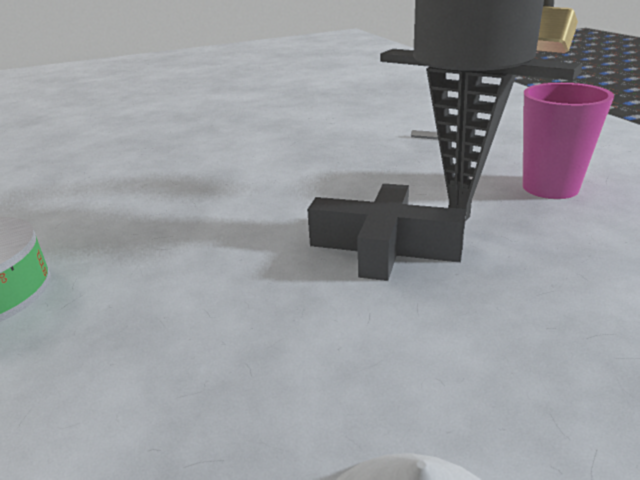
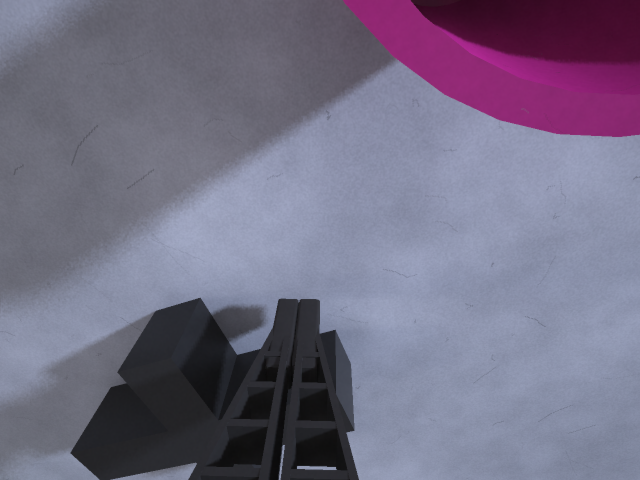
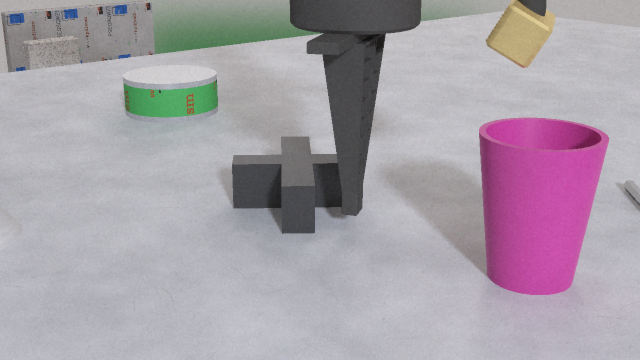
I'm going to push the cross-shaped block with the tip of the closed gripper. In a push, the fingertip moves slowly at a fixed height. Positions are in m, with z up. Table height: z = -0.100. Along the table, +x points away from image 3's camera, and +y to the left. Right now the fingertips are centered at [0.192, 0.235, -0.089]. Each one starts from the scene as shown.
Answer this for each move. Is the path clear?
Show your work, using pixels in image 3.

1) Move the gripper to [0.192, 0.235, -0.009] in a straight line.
Path of the gripper's tip: [352, 211] to [354, 80]
Height above the table: 0.011 m to 0.091 m
Nothing is in the way.
Answer: Yes

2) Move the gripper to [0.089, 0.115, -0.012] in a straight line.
Path of the gripper's tip: [352, 211] to [631, 134]
Height above the table: 0.011 m to 0.088 m
After 0.084 m, a finger hits the cup at [480, 127].
Answer: No
